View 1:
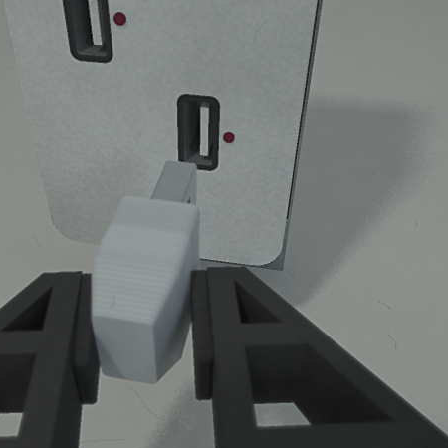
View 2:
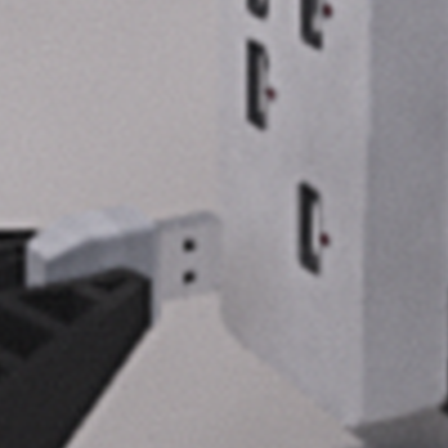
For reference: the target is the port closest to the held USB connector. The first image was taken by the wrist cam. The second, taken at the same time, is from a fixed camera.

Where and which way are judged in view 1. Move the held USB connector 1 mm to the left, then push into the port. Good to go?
Yes. It's already straight, so go ahead.
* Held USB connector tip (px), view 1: (182, 194)
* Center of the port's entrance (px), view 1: (198, 134)
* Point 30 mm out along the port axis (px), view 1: (157, 250)
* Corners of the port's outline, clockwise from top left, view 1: (183, 99), (213, 102), (212, 166), (184, 163)
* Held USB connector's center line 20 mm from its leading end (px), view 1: (148, 288)
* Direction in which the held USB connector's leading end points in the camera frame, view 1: [0.20, -0.68, 0.70]
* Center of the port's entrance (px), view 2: (309, 228)
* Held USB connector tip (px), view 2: (215, 249)
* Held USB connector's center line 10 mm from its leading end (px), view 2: (157, 261)
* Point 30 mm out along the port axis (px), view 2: (139, 263)
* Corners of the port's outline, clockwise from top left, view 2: (301, 186), (317, 196), (316, 270), (301, 259)
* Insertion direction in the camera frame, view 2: [0.87, -0.15, 0.48]
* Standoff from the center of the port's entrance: 17 mm
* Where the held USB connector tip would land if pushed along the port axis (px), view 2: (311, 229)
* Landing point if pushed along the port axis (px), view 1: (202, 134)
